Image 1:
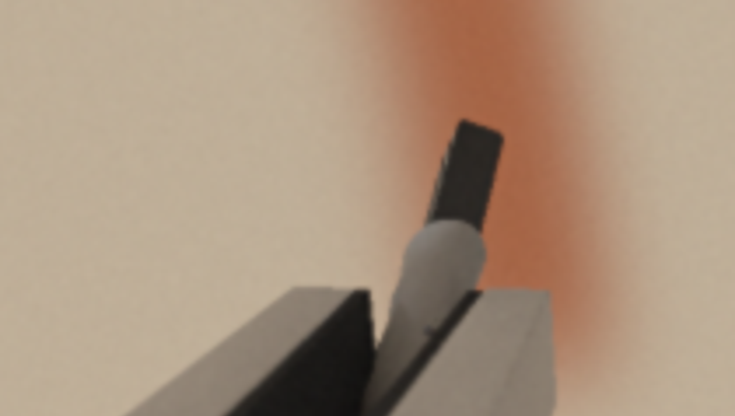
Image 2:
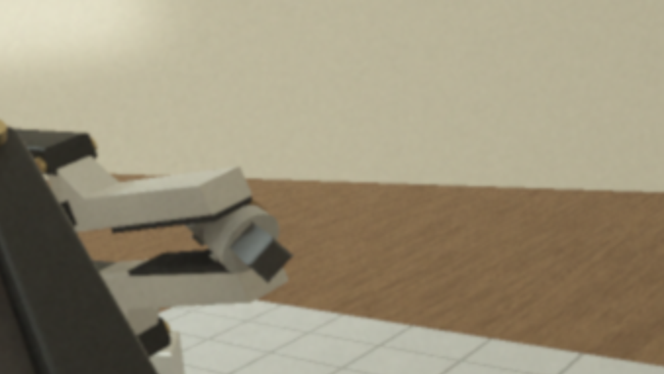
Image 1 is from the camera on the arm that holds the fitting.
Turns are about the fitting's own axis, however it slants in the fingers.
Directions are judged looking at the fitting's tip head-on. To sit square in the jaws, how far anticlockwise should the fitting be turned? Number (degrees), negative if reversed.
-27
